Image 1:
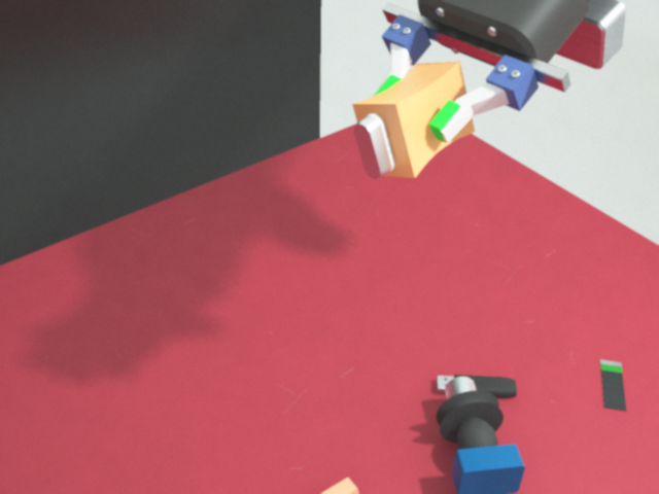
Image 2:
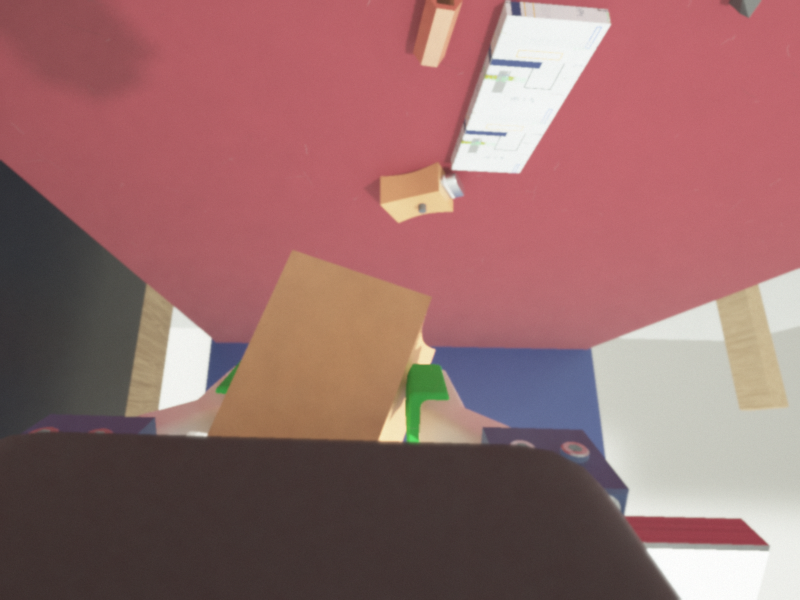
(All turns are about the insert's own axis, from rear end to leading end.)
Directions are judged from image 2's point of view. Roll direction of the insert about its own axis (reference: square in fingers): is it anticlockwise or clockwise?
Clockwise
